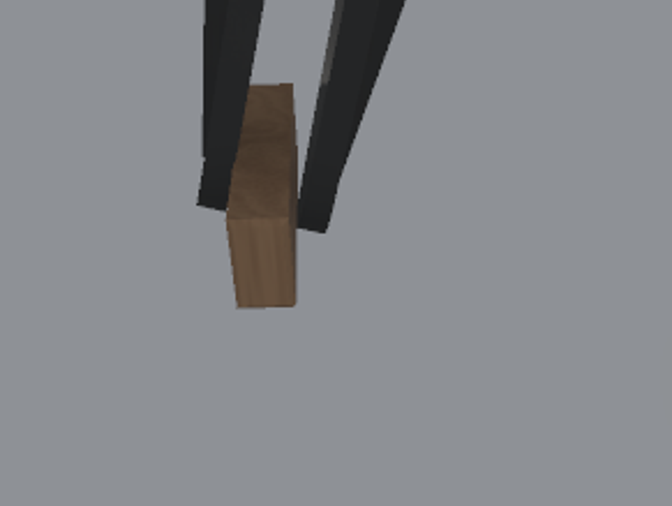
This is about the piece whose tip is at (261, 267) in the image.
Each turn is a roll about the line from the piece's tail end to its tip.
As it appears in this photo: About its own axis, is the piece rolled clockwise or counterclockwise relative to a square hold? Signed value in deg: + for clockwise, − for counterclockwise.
-16

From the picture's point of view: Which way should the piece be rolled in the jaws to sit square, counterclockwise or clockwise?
Clockwise
